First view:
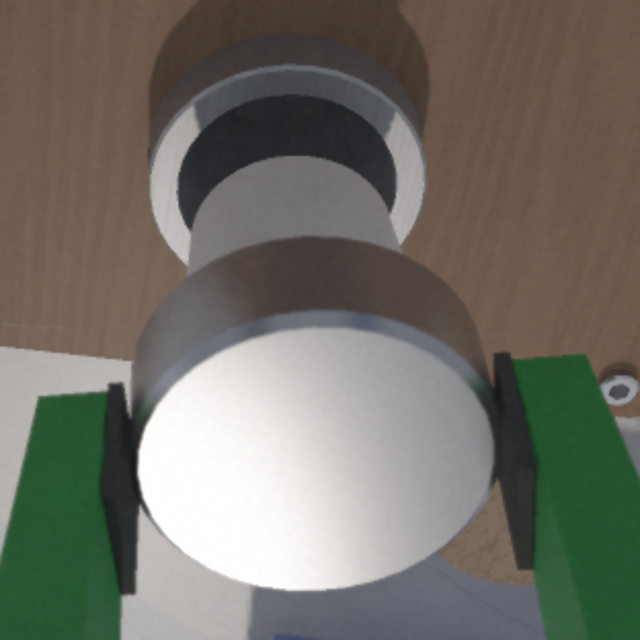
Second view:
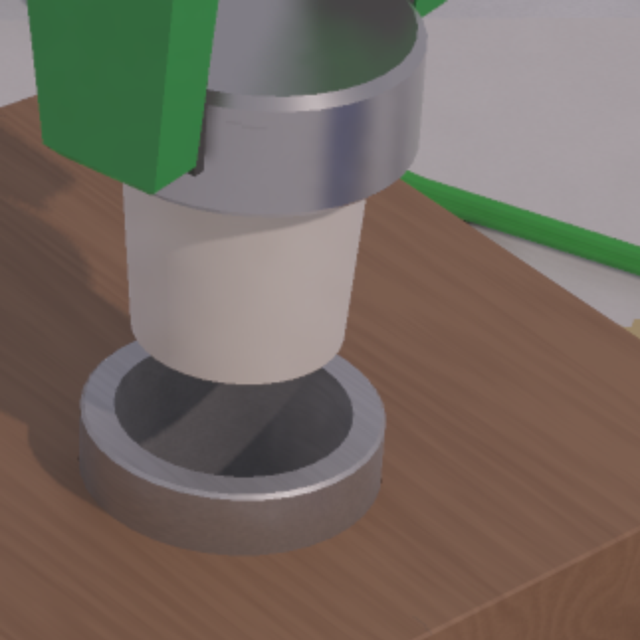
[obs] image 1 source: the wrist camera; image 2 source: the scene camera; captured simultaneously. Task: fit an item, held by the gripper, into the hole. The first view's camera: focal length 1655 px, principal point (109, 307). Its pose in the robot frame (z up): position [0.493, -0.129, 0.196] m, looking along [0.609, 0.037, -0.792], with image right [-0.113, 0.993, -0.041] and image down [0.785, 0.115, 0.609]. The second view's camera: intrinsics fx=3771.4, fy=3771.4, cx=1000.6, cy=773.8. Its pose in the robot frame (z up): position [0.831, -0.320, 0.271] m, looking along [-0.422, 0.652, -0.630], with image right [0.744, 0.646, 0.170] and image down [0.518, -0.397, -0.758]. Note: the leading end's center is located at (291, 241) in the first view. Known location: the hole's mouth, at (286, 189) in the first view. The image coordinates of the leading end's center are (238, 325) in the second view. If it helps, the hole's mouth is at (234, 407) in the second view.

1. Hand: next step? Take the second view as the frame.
It's lined up and straight, so slide it straight in.

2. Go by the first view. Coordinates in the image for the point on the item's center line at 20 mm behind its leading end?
(303, 361)

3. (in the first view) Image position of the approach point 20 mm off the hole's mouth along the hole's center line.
(295, 300)

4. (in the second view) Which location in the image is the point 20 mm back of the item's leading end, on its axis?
(246, 151)

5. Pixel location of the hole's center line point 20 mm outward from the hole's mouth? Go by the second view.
(243, 241)

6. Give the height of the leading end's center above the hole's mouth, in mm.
10 mm

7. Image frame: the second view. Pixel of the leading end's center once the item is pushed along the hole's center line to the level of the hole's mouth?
(234, 406)

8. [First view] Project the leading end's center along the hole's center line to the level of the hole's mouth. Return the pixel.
(286, 189)
